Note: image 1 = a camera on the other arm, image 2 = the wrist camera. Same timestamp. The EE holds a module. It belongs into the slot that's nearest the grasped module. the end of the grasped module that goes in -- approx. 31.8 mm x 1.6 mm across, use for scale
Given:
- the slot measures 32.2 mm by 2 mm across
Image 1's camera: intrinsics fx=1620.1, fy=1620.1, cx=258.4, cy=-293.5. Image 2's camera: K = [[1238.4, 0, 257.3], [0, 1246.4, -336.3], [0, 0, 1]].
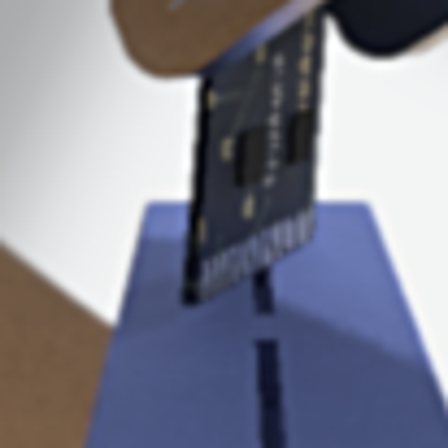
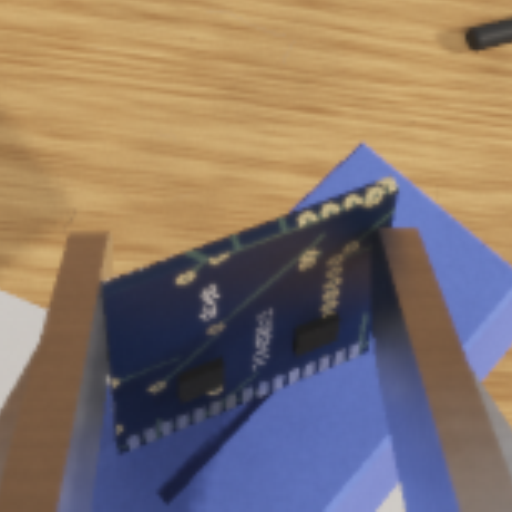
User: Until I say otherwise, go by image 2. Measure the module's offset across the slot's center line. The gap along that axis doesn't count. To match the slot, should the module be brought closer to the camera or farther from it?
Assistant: Farther
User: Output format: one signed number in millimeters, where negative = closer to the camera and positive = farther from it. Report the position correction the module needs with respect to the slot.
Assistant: 0.6
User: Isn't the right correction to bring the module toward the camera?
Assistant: No
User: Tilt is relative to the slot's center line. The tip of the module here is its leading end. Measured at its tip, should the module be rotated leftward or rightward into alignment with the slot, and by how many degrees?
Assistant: Rightward, 2°
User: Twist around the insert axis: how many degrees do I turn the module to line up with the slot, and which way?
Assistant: 23°, counterclockwise
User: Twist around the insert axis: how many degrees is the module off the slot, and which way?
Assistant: 23°, clockwise
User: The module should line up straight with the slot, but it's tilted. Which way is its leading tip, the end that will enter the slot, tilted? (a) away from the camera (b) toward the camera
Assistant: a
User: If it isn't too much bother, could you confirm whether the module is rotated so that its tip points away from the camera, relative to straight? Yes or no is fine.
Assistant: Yes
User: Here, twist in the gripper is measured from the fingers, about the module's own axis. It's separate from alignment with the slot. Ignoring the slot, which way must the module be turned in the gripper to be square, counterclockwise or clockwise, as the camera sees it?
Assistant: It must be turned clockwise in the gripper.
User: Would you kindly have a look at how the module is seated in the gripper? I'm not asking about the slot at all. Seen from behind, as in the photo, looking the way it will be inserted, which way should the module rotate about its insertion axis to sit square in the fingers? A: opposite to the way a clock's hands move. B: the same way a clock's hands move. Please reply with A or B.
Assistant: B
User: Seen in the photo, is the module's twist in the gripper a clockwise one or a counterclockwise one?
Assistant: It's a counterclockwise twist.
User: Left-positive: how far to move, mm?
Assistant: -2.1 mm
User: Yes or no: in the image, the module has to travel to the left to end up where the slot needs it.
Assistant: No
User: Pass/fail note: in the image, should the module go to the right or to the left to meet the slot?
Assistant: To the right
